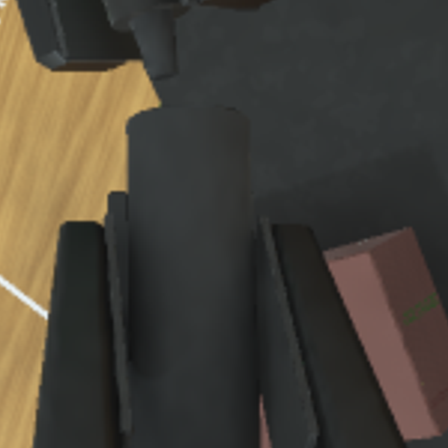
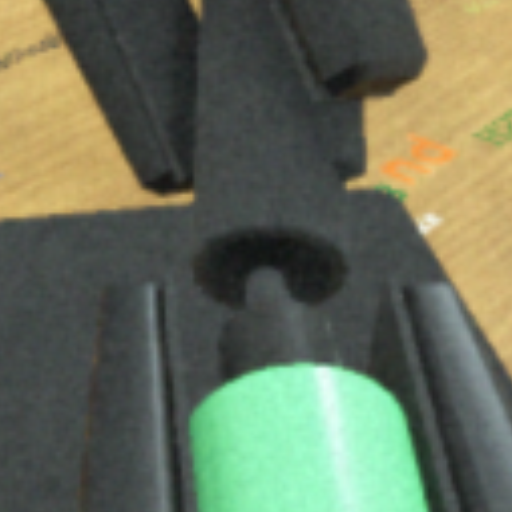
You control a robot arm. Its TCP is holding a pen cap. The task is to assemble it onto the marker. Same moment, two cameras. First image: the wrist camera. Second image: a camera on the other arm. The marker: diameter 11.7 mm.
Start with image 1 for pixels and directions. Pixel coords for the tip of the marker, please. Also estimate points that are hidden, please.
(165, 76)
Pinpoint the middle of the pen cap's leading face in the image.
(187, 120)
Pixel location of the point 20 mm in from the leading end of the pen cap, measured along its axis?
(190, 272)
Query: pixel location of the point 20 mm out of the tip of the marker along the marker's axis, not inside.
(204, 227)
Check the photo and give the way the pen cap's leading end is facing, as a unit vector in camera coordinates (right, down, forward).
[0.01, -0.96, 0.28]
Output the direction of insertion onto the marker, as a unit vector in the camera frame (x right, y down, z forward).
[-0.22, -0.96, 0.18]
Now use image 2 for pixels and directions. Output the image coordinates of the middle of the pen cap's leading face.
(269, 272)
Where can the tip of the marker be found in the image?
(265, 281)
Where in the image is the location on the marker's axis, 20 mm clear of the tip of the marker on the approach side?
(243, 153)
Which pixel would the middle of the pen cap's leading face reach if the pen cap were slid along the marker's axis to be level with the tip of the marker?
(275, 311)
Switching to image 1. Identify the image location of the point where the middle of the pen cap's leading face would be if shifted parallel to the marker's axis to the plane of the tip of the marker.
(176, 79)
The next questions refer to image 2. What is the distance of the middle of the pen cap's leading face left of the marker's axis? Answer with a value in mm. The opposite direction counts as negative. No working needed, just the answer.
-1
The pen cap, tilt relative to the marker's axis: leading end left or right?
left
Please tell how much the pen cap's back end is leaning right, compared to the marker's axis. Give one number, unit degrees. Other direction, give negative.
8
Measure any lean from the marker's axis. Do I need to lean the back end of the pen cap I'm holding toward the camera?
No.
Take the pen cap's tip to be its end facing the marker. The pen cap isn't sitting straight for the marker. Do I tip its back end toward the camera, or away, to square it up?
Away
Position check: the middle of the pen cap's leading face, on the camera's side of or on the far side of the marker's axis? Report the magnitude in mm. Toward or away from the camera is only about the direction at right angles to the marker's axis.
4 mm to the far side
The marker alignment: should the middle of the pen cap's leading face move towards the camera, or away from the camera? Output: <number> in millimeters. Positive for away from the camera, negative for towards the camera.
-4
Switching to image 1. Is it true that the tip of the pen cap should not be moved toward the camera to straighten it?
No
